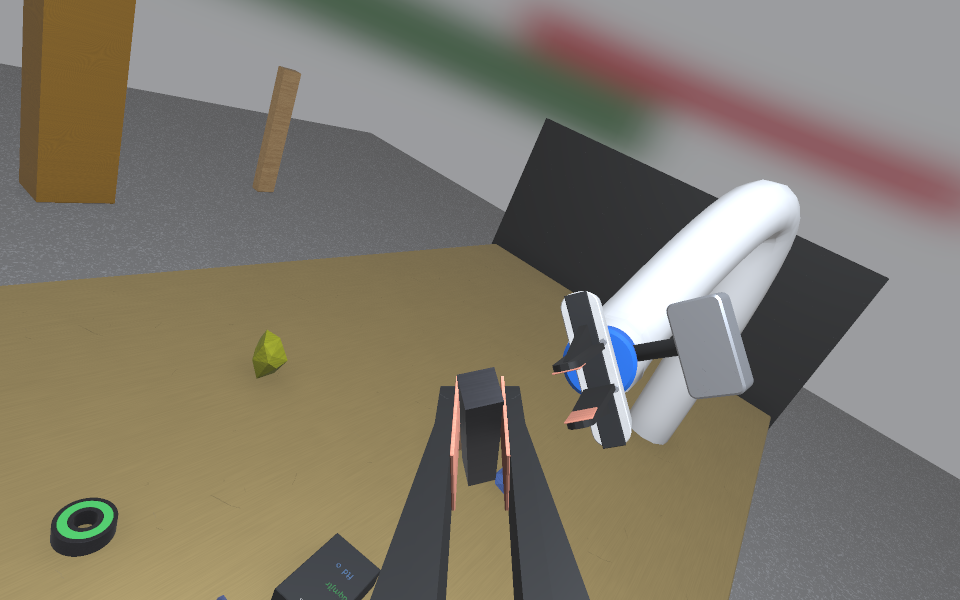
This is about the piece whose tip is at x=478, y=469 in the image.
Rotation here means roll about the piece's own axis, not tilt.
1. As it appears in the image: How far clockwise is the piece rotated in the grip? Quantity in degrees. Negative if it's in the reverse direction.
-14
